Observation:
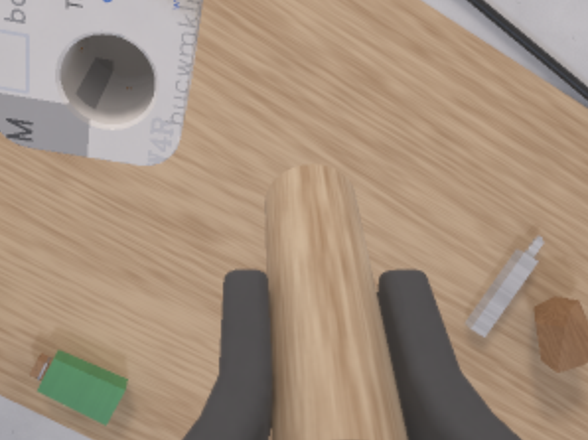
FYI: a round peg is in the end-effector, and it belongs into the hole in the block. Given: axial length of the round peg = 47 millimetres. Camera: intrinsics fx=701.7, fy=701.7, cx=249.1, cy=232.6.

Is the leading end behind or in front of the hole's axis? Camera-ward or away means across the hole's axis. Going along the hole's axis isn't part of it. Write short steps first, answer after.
Leading end at (310, 203), hole at (107, 82)
Gap along the axis ≈ 12.9 mm
Pushed straight in, it lands at (304, 163)
Its miss has a component of 55.0 px away from the viewer
Scale that way ≈ 5.82 px/mm
Offset = 55.0 / 5.82 = 9.5 mm
Answer: behind
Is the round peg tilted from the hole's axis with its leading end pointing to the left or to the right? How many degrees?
left, 1°
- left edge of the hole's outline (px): (59, 76)
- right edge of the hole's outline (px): (154, 88)
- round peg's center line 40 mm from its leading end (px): (336, 424)
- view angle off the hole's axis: 23°
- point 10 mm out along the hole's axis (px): (95, 107)
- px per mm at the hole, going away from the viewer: 6.2
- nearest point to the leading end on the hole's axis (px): (91, 116)
